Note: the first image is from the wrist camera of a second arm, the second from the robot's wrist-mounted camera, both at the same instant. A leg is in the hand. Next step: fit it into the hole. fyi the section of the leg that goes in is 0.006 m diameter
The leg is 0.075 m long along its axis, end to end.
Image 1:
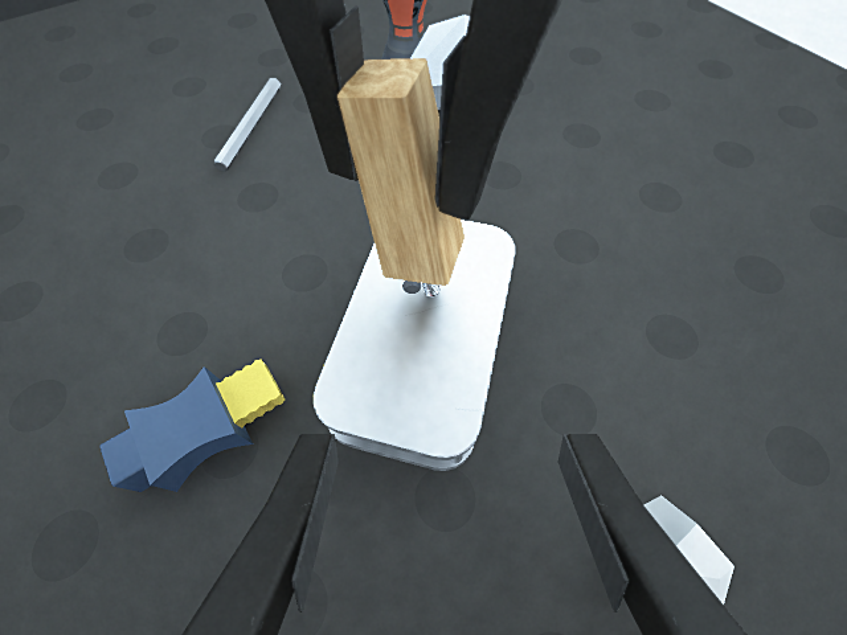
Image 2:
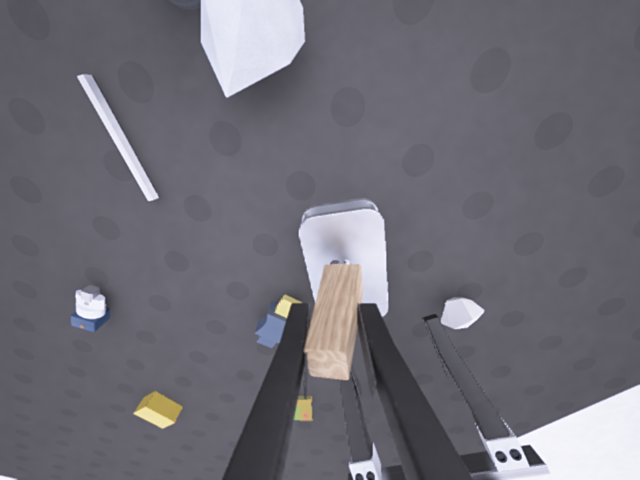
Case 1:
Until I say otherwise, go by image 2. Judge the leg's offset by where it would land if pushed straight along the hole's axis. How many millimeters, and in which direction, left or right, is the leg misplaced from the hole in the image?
8.0 mm, right
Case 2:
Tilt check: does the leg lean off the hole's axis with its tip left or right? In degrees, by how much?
right, 10 deg
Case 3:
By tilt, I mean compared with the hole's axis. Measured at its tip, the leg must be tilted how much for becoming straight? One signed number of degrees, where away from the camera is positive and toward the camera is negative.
-3°
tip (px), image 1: [432, 290]
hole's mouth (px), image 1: [411, 285]
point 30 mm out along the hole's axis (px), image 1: [408, 231]
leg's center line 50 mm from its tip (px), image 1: [405, 174]
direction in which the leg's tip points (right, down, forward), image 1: [0.16, 0.56, 0.81]
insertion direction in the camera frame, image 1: [0.01, 0.49, 0.87]
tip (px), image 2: [346, 263]
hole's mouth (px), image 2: [335, 264]
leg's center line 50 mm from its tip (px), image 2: [336, 317]
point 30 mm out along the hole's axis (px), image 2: [336, 293]
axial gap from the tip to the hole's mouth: 0.0006 m
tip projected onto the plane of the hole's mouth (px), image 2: [346, 263]
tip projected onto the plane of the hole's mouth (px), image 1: [432, 291]
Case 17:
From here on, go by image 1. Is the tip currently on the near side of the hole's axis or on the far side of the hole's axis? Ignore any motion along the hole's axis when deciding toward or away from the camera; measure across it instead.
near side
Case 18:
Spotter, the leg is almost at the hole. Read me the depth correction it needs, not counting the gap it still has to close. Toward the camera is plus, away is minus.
-2.8 mm
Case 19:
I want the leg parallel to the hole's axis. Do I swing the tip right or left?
left
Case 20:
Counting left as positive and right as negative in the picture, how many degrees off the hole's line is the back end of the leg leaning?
8°
